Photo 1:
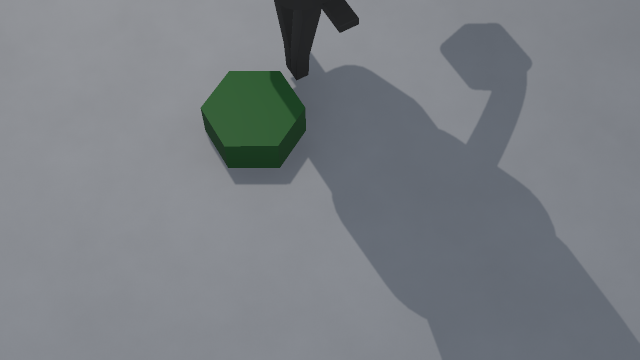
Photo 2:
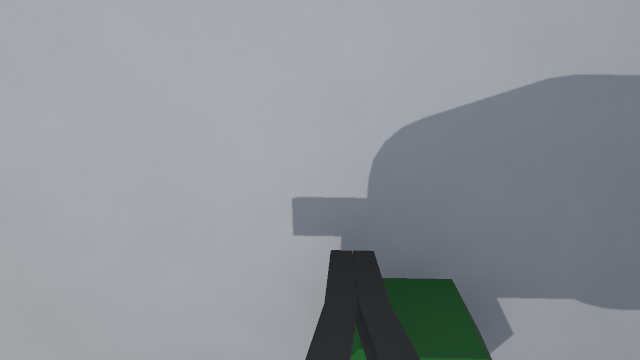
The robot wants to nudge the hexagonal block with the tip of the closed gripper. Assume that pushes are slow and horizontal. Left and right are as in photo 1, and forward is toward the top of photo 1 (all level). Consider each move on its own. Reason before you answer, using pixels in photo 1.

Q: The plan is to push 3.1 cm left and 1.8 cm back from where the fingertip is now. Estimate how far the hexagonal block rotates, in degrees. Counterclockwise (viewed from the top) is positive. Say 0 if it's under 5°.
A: Center of mass: (254, 119)
Path: (297, 70) to (251, 91)
Looking along the push, its line passes 2.3 cm right of the center of mass.
Pushing on the right turns it counterclockwise.
Answer: 20

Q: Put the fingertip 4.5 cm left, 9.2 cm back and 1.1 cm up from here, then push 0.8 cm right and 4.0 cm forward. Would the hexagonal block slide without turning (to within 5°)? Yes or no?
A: Center of mass: (254, 119)
Path: (223, 178) to (238, 125)
Looking along the push, its line passes 0.7 cm left of the center of mass.
Pushing on the left turns it clockwise.
Answer: No
